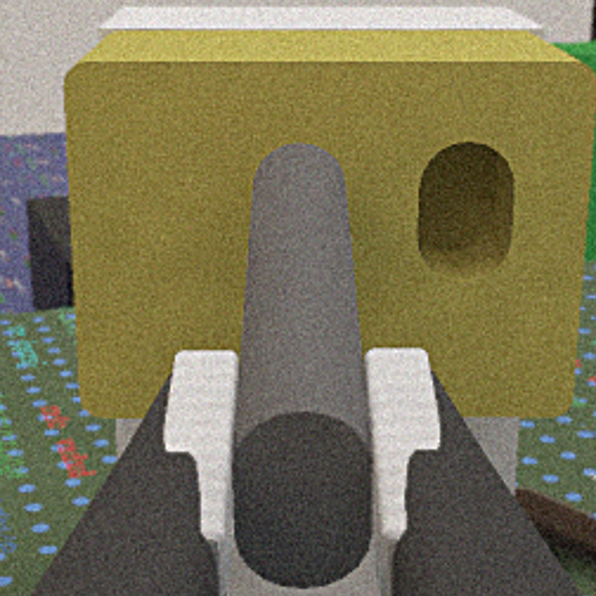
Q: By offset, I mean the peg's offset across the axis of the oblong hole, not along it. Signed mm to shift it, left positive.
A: -24.5 mm
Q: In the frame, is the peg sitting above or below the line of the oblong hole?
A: Above
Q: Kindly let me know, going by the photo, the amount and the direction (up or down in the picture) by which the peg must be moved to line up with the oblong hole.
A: Down, 1.8 mm
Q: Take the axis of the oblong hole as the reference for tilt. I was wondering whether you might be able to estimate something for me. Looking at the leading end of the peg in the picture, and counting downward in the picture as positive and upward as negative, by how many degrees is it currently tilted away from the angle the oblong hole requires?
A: -9°
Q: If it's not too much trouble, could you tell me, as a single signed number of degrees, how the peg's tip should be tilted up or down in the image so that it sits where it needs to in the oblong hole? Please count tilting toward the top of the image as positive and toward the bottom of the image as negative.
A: -9°
